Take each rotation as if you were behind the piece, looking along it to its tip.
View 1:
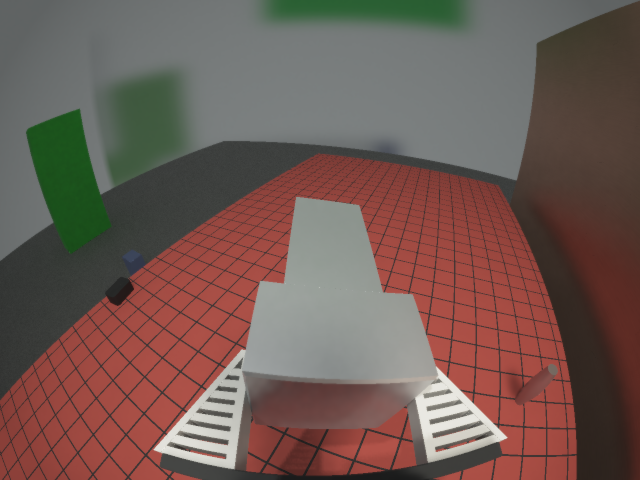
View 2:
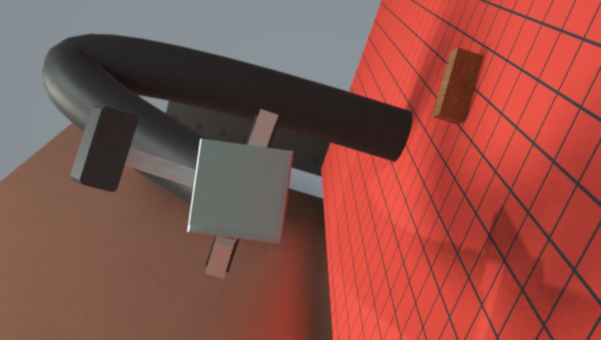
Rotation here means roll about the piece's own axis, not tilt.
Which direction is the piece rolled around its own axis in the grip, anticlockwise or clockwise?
Clockwise
